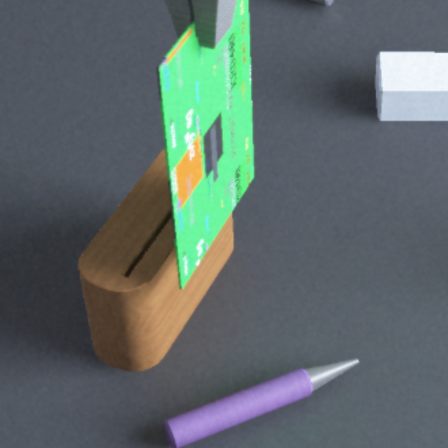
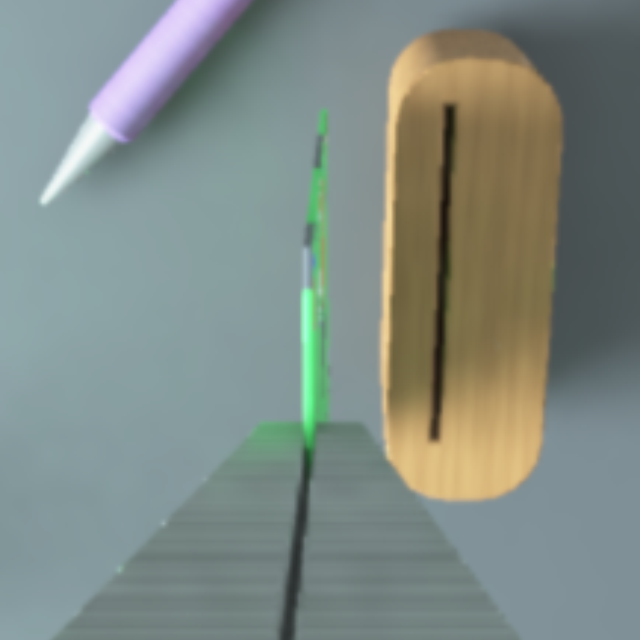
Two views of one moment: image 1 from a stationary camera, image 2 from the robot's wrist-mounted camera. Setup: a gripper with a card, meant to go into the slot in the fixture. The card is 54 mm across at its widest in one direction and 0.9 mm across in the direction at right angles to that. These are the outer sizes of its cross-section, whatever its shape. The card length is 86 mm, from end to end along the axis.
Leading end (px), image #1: (218, 230)
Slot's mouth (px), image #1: (167, 218)
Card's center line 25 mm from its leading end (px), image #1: (214, 174)
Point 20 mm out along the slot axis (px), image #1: (162, 173)
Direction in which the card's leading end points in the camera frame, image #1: [-0.01, 0.70, 0.71]
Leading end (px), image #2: (325, 281)
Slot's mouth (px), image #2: (442, 278)
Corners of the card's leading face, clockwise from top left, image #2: (321, 117), (327, 117), (328, 434), (323, 434)
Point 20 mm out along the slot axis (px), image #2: (449, 314)
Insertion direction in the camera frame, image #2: [0.00, -0.30, 0.95]
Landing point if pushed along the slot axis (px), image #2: (325, 278)
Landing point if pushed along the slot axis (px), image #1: (218, 233)
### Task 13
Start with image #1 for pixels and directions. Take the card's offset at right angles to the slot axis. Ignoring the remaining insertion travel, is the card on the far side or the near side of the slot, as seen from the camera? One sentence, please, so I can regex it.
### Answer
It is on the near side.
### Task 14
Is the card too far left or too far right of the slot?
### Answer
right
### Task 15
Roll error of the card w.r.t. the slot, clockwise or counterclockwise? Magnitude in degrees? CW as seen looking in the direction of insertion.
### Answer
1 degree counterclockwise
